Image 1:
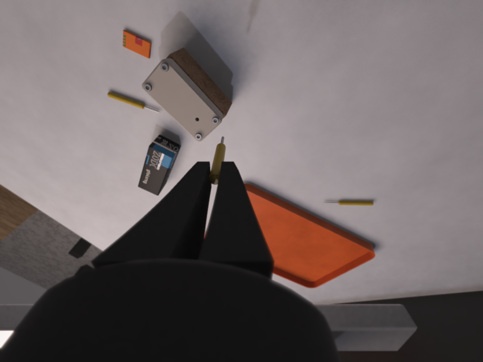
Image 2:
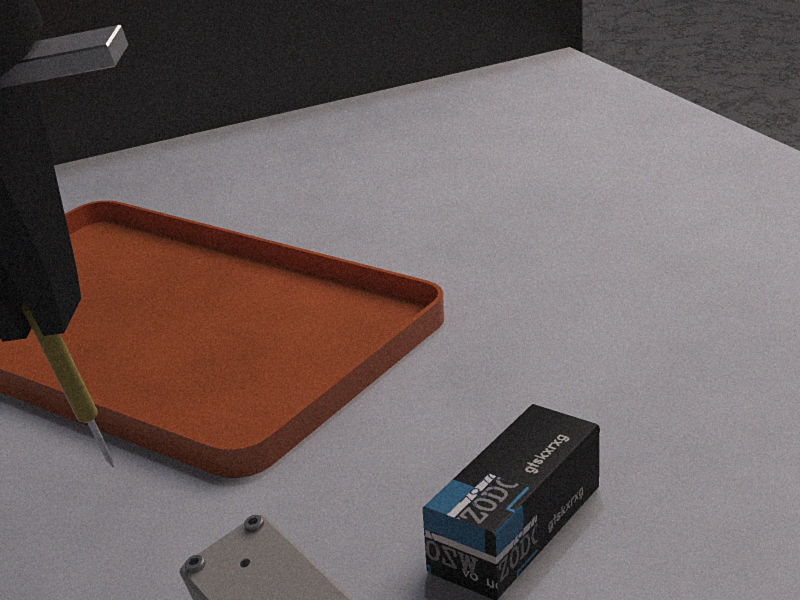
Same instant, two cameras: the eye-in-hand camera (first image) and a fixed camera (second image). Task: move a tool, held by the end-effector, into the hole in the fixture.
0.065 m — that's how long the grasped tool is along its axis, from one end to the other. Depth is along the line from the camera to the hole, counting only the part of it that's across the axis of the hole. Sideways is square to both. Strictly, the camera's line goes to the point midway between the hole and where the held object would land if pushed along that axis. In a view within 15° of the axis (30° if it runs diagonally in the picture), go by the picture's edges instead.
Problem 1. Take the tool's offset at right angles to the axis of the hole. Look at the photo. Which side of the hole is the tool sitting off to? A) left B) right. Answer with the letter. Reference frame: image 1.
B

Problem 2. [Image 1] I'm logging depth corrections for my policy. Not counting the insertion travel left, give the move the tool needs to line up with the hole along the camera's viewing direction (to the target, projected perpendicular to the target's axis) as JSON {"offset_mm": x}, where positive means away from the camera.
{"offset_mm": 11.0}

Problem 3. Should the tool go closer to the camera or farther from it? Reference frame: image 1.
Farther
